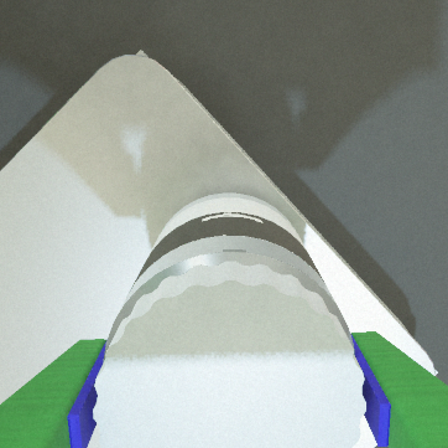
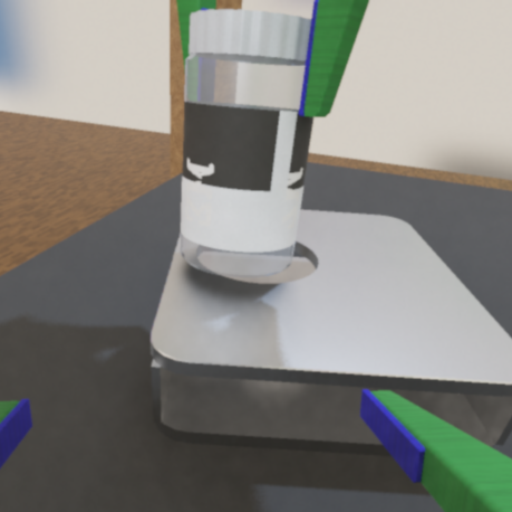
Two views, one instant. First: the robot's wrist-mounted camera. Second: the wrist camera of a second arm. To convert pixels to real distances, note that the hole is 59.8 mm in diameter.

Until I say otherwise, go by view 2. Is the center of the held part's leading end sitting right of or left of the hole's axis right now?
left
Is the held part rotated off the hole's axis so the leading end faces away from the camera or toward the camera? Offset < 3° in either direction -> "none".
toward
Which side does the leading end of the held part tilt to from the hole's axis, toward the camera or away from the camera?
toward
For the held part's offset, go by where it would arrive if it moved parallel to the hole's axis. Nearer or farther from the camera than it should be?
nearer
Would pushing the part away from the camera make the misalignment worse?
No
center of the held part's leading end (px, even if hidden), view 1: [229, 267]
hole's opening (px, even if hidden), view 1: [231, 311]
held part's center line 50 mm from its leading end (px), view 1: [230, 323]
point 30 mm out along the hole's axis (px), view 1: [226, 340]
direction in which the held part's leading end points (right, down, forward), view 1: [-0.06, -0.26, 0.96]
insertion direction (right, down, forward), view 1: [0.00, -0.19, 0.98]
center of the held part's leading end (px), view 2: [235, 258]
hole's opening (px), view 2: [257, 254]
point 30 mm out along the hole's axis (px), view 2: [264, 193]
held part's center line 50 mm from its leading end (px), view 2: [246, 141]
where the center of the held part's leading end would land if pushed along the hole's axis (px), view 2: [235, 263]
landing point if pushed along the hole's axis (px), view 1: [229, 265]
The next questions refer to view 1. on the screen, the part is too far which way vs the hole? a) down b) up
b
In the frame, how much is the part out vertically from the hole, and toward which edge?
16 mm, toward the top edge
